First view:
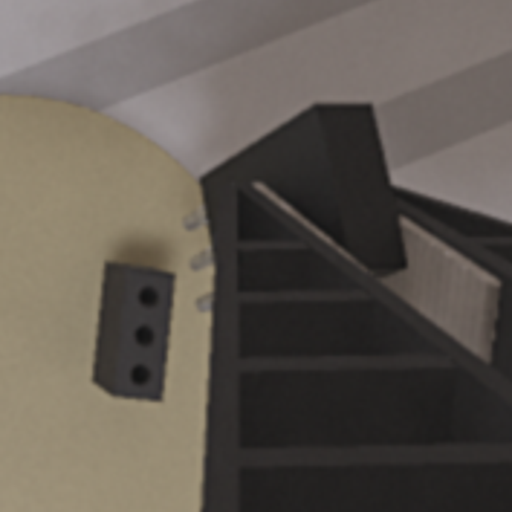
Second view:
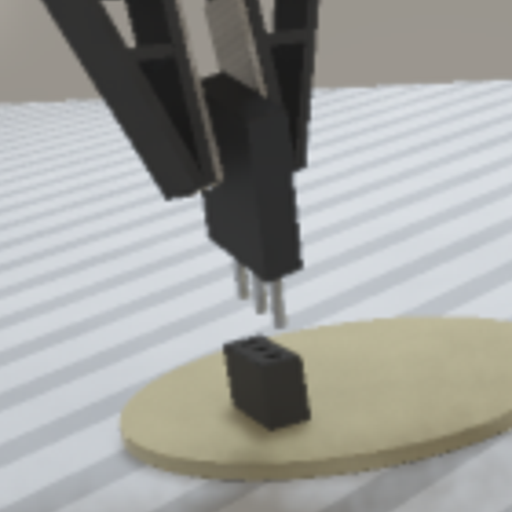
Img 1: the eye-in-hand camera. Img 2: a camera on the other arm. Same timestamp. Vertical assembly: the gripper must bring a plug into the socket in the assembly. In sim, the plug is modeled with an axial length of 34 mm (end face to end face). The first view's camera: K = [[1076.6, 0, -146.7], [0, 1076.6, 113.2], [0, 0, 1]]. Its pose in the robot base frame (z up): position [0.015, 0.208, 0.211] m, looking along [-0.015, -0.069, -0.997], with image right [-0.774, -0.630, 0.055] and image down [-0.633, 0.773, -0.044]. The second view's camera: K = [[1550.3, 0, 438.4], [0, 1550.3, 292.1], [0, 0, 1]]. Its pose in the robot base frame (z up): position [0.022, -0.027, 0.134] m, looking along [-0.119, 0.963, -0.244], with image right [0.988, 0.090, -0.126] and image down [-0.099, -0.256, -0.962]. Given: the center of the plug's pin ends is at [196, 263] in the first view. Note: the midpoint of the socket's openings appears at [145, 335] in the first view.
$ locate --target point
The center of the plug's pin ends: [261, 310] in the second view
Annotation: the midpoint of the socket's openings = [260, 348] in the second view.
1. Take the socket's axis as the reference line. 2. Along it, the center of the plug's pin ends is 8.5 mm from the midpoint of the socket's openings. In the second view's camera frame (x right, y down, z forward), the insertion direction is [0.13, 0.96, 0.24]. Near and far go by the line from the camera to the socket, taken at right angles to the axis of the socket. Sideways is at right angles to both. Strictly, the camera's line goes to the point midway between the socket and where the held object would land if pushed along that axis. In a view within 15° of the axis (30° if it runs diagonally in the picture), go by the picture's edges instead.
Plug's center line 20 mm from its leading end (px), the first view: [282, 222]
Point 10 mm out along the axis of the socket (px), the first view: [172, 349]
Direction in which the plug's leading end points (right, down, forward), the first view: [-0.16, 0.35, 0.92]
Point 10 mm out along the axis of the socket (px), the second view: [250, 285]
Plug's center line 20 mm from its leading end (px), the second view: [247, 189]
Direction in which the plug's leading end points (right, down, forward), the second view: [0.04, 0.84, 0.54]
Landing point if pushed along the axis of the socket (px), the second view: [270, 366]
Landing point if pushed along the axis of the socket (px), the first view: [172, 257]

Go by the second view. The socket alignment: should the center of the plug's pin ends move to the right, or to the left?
Left

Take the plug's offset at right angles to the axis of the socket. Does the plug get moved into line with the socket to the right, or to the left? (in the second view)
left

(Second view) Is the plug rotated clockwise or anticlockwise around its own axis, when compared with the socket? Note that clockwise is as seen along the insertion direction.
Anticlockwise

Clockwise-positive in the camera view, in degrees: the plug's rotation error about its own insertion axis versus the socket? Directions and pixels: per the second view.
-8°

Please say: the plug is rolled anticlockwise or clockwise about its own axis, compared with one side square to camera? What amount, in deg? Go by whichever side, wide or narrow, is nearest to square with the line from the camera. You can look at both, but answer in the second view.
28° anticlockwise

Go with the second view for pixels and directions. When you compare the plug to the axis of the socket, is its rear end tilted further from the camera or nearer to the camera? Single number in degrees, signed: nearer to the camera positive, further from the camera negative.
19

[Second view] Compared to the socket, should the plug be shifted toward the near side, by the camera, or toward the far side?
Toward the far side, 11 mm.

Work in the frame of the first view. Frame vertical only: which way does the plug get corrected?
Toward the bottom

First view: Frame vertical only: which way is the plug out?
Toward the top
